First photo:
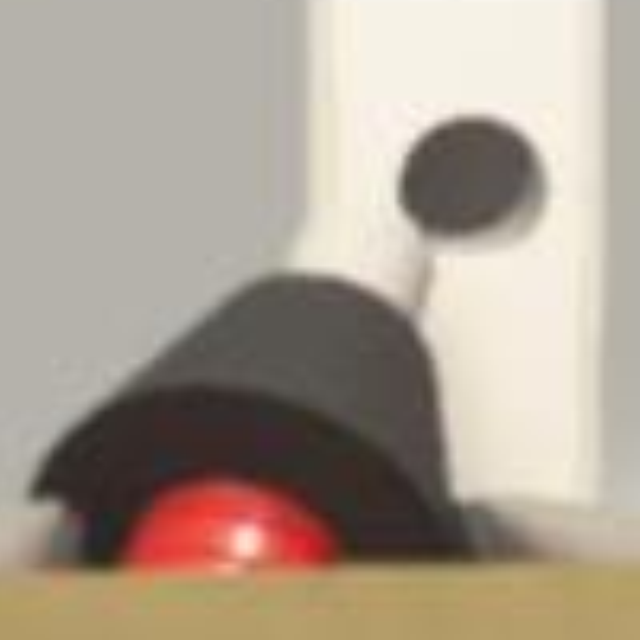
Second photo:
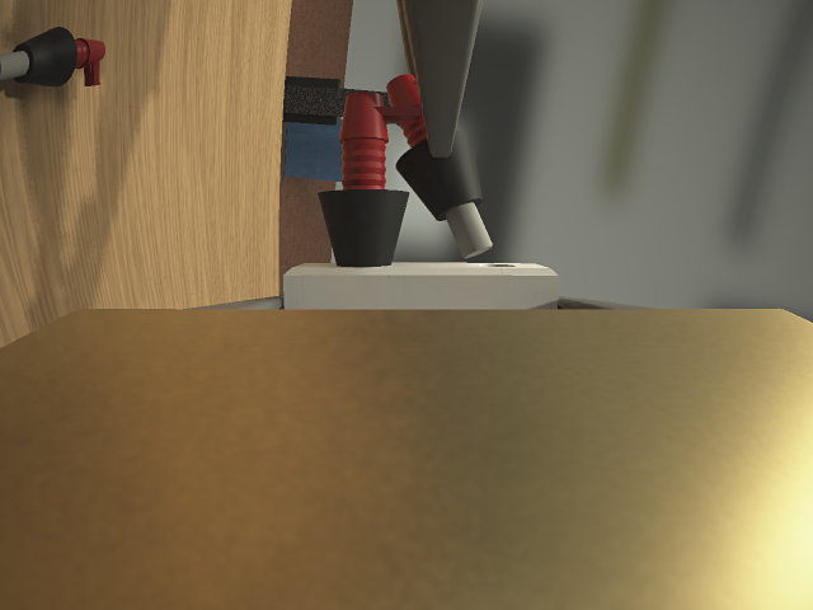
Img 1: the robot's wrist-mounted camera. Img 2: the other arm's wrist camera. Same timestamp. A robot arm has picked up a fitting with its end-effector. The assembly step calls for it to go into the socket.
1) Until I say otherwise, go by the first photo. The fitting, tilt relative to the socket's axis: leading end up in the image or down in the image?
Up
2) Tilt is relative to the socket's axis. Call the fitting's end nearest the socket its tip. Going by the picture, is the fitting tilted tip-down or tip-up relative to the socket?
tip-up
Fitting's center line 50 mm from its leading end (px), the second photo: [418, 121]
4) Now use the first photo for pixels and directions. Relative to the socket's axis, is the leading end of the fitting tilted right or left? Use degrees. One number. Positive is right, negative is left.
13
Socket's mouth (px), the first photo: [472, 190]
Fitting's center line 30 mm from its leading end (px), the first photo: [267, 504]
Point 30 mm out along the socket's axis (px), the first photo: [505, 251]
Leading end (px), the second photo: [478, 252]
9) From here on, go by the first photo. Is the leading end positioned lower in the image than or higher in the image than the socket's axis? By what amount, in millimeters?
Lower, 5 mm
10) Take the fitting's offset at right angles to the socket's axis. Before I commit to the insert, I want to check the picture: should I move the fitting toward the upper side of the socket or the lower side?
Move it toward the upper side in the picture.
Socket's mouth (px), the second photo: [497, 265]
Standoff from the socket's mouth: 3 mm
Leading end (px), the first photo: [365, 259]
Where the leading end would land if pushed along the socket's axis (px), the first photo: [364, 252]
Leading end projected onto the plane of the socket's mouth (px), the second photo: [478, 263]
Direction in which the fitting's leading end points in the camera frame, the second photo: [0.38, 0.92, -0.07]
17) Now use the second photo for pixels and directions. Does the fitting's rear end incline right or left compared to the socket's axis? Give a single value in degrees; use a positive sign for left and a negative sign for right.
24
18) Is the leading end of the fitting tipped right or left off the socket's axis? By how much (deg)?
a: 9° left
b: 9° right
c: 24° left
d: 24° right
d
